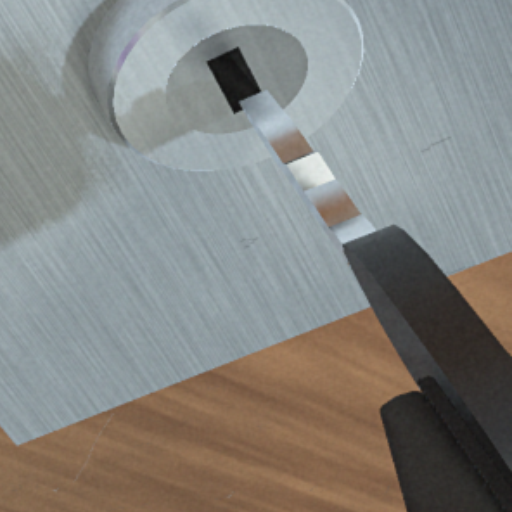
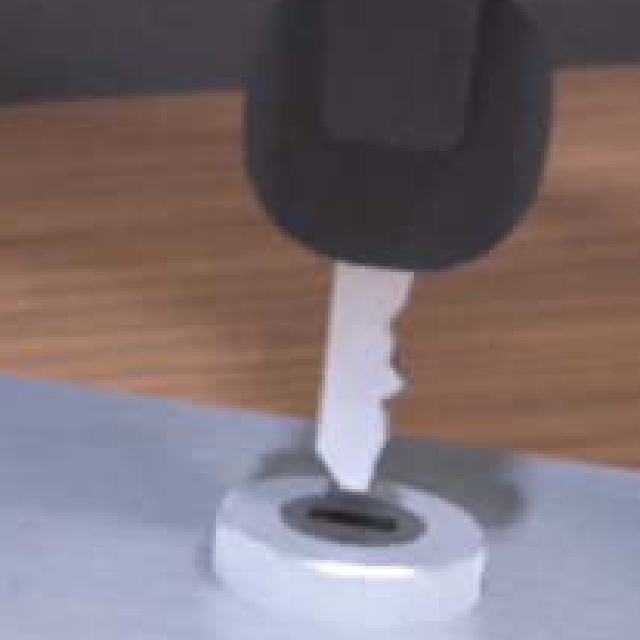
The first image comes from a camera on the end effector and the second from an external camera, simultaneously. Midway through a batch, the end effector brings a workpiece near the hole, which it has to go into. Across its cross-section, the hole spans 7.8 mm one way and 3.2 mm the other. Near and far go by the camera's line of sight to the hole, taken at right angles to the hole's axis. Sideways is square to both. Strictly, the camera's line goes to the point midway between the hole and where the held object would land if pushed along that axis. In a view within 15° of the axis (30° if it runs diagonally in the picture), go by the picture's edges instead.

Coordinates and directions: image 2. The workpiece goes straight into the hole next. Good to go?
Yes. It's lined up and straight, so push it straight in.
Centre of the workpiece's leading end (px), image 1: [256, 103]
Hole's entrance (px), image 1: [235, 80]
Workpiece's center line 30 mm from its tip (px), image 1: [472, 397]
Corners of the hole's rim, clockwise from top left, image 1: [205, 61], [238, 46], [265, 99], [233, 113]
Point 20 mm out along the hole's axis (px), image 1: [363, 240]
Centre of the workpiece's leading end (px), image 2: [355, 485]
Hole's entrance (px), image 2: [352, 520]
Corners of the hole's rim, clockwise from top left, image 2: [313, 507], [398, 521], [393, 533], [306, 518]
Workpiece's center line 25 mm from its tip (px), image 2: [387, 206]
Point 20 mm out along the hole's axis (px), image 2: [377, 303]
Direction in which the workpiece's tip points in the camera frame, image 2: [-0.09, 0.95, 0.30]
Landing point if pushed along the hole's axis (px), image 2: [351, 520]
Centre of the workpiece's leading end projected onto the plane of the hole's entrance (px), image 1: [238, 80]
